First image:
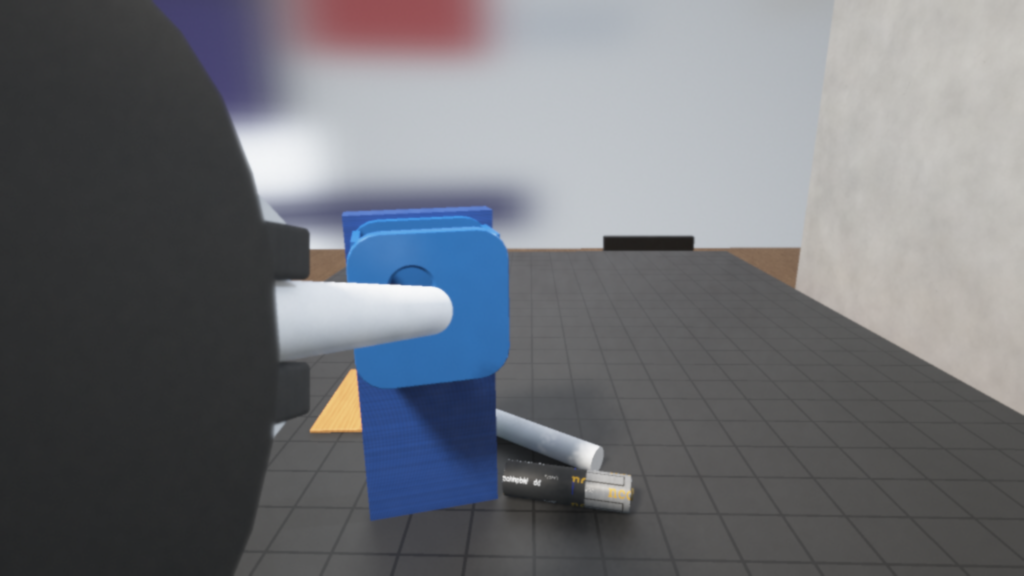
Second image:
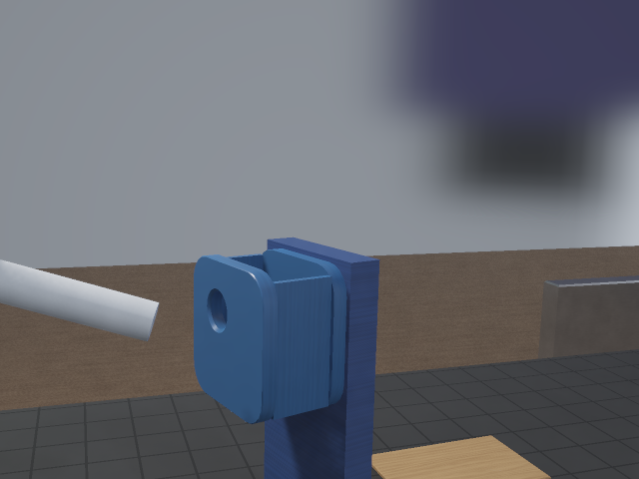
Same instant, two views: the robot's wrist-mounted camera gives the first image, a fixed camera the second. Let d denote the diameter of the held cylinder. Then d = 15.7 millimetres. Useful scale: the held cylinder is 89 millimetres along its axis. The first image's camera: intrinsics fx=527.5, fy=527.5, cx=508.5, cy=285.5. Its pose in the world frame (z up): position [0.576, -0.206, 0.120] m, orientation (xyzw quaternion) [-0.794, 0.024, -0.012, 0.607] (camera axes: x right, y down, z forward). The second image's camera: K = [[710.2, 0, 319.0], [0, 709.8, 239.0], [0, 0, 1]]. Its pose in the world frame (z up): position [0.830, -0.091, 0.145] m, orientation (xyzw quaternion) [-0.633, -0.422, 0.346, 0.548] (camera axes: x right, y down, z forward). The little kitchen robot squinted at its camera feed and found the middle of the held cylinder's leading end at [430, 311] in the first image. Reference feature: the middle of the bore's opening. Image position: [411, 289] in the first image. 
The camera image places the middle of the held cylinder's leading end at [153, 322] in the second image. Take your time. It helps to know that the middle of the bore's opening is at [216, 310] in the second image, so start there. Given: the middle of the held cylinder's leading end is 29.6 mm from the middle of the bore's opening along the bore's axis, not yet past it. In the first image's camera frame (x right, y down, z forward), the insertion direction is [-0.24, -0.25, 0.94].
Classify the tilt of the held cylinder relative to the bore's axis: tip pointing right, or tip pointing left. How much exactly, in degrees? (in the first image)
23 deg right
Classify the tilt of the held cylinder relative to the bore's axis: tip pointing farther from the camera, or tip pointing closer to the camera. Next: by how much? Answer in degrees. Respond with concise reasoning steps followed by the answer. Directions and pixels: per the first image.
Tip at [430, 311]
50 mm back along its center line: [346, 316]
If it were straight, that would be at [452, 372]
The difference has a component of 74.4 px closer to the camera
At about 3.94 px/mm, that's 74.4 / 3.94 = 18.9 mm
Its back end leans asin(18.9 / 50) = 22° that way, so its tip points farther from the camera
So: 22 deg farther
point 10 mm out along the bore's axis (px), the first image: [413, 296]
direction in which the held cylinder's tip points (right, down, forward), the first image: [0.25, 0.02, 0.97]
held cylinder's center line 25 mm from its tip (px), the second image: [89, 305]
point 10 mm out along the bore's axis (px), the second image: [194, 313]
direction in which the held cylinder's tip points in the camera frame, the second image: [0.95, 0.28, 0.14]
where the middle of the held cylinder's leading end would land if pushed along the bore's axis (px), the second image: [221, 312]
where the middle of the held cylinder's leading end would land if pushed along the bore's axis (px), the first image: [422, 287]
